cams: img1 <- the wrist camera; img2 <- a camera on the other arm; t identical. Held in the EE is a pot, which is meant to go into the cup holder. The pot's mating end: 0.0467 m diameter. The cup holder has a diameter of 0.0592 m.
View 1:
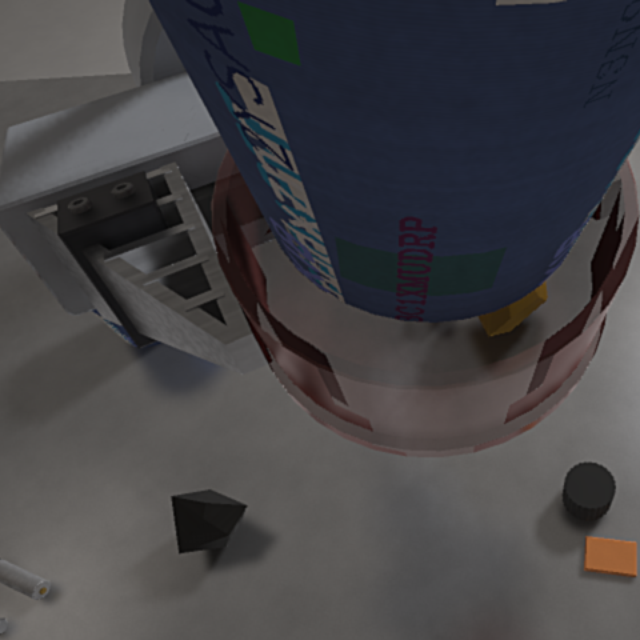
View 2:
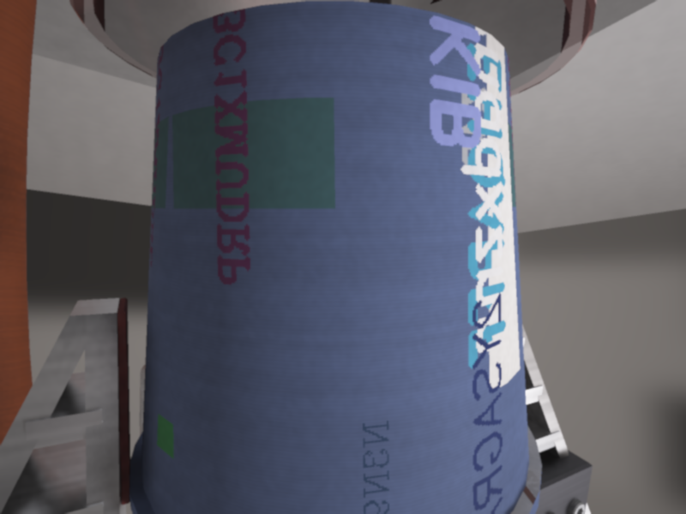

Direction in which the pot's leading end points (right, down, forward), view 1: [-0.07, 0.36, 0.93]
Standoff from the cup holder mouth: 0.24 cm
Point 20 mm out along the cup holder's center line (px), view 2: (330, 205)
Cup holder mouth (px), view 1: (426, 191)
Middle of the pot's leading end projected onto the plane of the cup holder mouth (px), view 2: (335, 66)
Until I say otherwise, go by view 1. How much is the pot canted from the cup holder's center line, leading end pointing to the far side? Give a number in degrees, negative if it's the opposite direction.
0
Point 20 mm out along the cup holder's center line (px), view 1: (421, 76)
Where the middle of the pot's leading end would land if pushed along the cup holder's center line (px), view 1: (427, 191)
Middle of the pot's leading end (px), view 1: (426, 179)
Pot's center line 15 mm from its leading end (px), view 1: (429, 94)
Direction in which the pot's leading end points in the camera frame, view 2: [0.00, -0.99, -0.13]
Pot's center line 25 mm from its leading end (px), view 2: (336, 254)
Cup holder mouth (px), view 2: (335, 66)
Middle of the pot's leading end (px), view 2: (334, 84)
